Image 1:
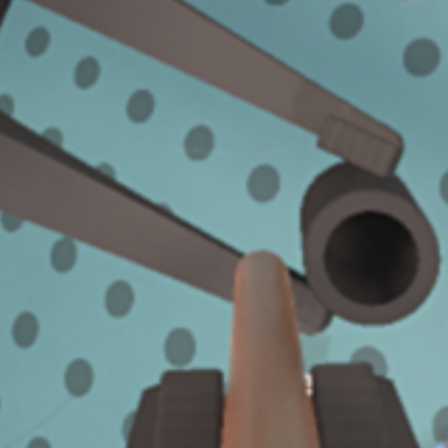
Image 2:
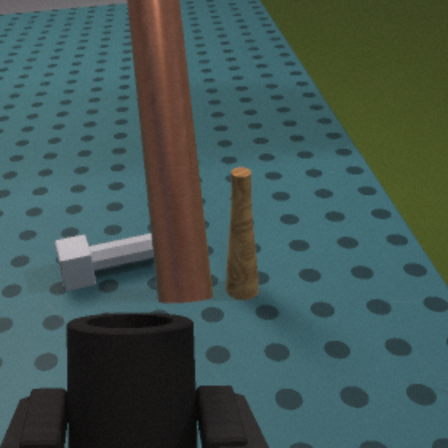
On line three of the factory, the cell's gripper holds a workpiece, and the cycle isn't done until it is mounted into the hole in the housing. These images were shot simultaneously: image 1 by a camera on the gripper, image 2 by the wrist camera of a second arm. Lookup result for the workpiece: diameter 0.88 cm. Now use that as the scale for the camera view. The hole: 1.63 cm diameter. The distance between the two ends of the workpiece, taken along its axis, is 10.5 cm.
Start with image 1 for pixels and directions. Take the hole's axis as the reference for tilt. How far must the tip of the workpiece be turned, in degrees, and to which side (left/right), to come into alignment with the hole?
2 degrees, right
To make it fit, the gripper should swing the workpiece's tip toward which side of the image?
Right
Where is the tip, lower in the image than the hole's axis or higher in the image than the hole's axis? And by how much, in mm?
2 mm lower
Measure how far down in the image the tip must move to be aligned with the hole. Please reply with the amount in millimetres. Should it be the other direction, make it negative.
-2
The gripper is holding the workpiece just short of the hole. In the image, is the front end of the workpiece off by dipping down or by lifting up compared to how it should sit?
down
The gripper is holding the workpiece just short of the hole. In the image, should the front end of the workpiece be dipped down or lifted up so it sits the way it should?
up
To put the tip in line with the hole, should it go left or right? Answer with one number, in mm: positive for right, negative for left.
19
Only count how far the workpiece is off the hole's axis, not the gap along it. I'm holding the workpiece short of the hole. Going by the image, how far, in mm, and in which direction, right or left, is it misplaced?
19 mm, left
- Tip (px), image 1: [262, 276]
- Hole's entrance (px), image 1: [371, 258]
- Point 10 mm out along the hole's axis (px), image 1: [376, 273]
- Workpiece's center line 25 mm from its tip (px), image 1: [263, 309]
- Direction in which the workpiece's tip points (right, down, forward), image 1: [0.03, 0.09, 1.00]
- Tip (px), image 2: [185, 298]
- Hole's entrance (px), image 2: [129, 321]
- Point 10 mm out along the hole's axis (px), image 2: [128, 266]
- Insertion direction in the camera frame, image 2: [0.02, 0.99, -0.10]
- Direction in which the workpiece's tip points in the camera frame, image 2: [0.10, 0.99, -0.10]
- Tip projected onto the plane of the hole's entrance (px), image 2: [186, 335]
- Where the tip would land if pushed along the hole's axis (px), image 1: [262, 268]
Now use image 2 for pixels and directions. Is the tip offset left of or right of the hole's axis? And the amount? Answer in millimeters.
10 mm right
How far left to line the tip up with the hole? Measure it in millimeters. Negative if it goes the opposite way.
10
